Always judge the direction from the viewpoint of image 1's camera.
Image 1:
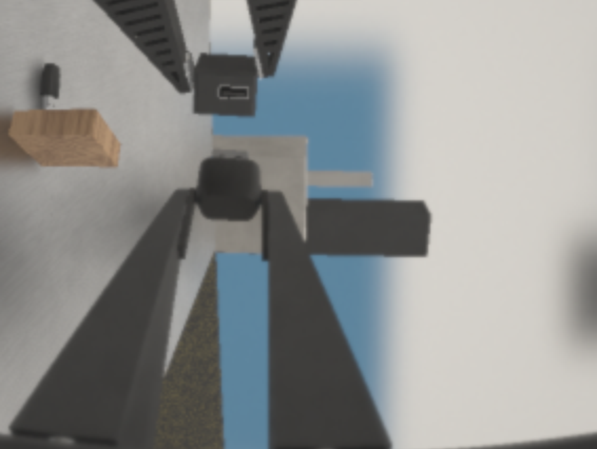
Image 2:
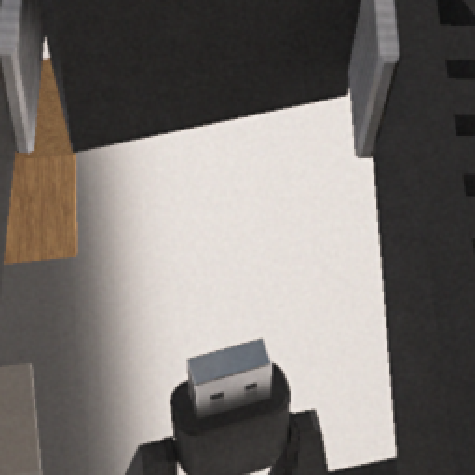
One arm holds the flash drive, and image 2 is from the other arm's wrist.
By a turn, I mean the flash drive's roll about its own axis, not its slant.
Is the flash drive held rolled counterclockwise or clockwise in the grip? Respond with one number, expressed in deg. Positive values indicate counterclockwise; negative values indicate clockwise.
-3.8
